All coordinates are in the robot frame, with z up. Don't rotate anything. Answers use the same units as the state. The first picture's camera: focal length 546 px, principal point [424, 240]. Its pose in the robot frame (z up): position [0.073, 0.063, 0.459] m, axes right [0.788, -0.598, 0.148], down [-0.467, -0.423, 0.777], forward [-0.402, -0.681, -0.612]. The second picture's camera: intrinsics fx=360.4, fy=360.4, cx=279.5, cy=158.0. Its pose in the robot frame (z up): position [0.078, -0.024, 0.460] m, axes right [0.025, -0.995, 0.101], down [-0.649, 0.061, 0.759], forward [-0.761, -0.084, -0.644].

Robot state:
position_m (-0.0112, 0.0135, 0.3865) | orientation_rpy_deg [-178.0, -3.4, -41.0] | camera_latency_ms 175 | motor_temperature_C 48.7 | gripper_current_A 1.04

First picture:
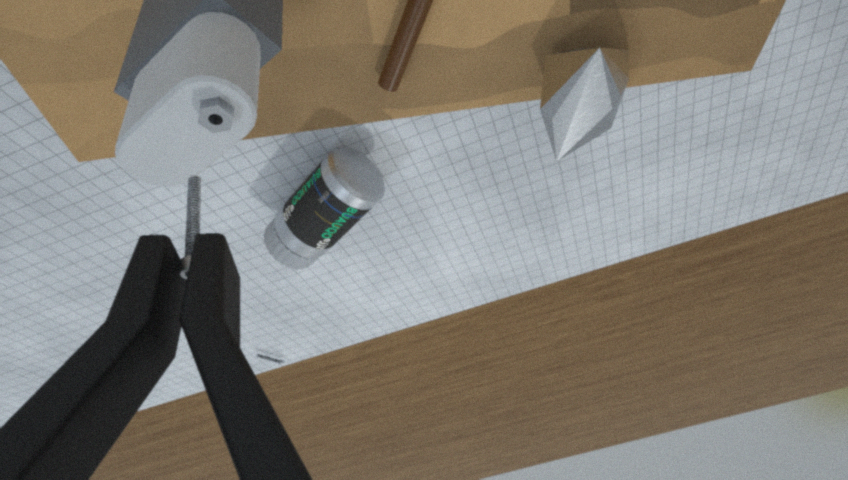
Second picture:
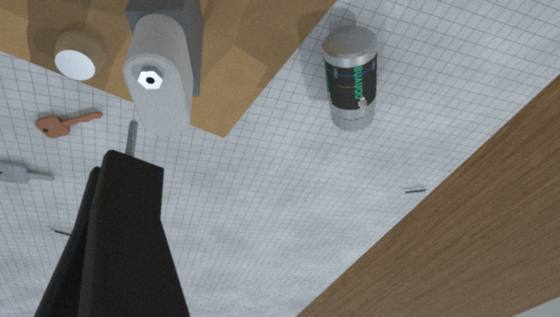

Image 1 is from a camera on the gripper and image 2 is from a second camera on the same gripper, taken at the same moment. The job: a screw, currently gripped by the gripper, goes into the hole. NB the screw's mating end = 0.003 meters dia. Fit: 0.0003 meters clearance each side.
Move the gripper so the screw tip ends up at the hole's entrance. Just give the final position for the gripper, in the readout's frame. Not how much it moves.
(-0.0107, 0.0107, 0.3632)
